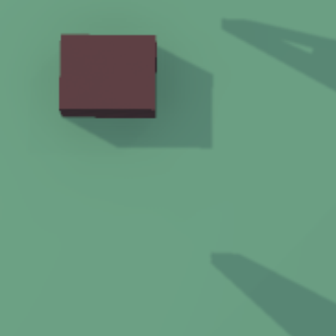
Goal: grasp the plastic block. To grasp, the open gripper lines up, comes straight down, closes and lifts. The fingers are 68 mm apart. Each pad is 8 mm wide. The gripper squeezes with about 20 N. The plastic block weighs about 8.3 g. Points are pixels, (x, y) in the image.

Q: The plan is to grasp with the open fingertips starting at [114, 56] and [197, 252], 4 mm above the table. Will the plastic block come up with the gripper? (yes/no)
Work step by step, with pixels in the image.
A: Way in: a finger hits the plastic block at [97, 46].
Answer: no
